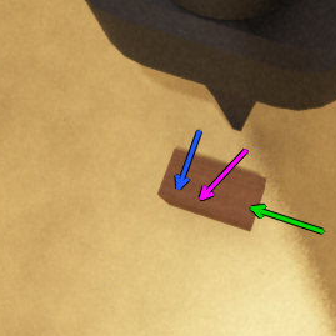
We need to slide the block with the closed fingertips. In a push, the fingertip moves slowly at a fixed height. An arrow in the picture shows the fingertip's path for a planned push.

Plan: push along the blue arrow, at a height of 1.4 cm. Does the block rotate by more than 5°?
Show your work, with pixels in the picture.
The push goes from (198, 132) to (178, 187).
In the picture, it goes mostly down.
The center of mass is at (214, 192).
The push's line passes left of the center of mass.
Pushing down, left of the center of mass, turns it counterclockwise.
Answer: Yes.
